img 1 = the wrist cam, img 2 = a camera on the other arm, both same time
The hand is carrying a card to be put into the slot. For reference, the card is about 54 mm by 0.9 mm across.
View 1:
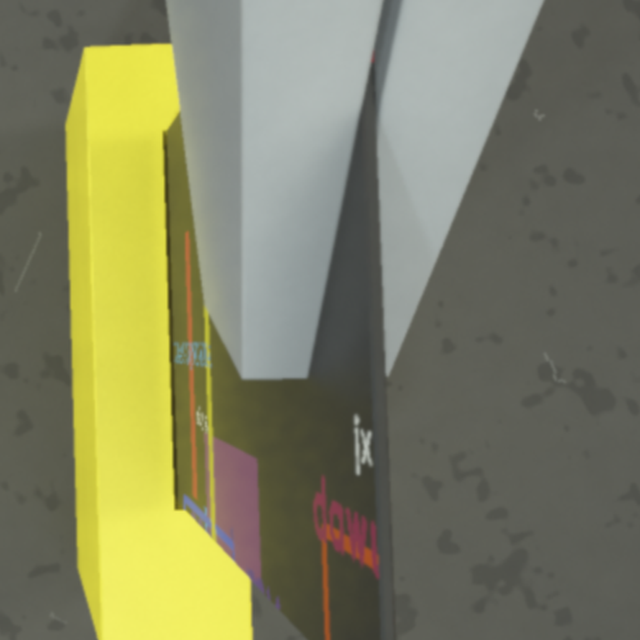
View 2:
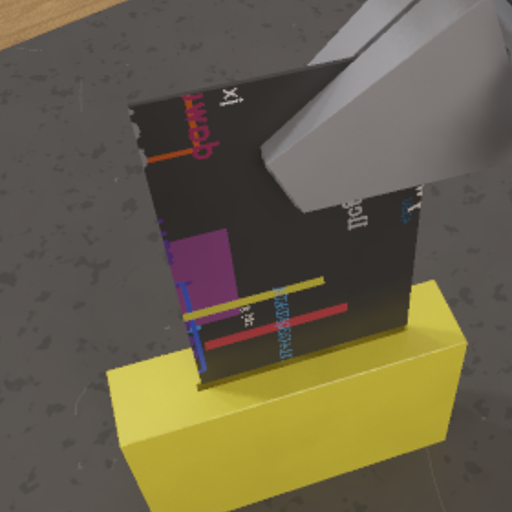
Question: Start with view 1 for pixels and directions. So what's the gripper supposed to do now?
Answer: It's lined up and straight, so guide it straight in.
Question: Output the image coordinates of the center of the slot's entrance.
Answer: (176, 318)
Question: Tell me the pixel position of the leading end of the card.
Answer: (175, 315)
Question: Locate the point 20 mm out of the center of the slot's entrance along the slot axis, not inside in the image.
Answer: (201, 315)
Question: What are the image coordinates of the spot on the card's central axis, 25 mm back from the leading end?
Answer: (205, 310)
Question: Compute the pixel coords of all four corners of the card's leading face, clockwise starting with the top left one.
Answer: (167, 139), (173, 139), (184, 493), (178, 493)
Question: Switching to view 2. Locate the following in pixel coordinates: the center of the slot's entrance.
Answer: (305, 356)
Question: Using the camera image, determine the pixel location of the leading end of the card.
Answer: (306, 352)
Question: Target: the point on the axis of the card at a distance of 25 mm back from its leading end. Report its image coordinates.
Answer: (303, 292)
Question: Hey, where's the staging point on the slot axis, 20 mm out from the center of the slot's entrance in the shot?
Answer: (302, 310)
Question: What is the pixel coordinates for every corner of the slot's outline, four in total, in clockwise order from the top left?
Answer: (196, 383), (405, 323), (409, 330), (198, 391)
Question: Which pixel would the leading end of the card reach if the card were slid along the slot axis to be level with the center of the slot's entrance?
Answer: (306, 355)
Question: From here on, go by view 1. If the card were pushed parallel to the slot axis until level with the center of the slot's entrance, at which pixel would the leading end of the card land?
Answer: (174, 315)
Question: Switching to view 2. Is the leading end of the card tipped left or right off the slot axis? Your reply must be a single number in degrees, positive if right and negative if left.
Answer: 0
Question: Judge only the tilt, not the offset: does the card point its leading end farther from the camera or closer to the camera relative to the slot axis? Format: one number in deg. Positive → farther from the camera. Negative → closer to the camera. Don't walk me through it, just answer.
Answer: -1
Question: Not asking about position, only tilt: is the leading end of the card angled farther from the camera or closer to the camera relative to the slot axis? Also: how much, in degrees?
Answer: 1° closer
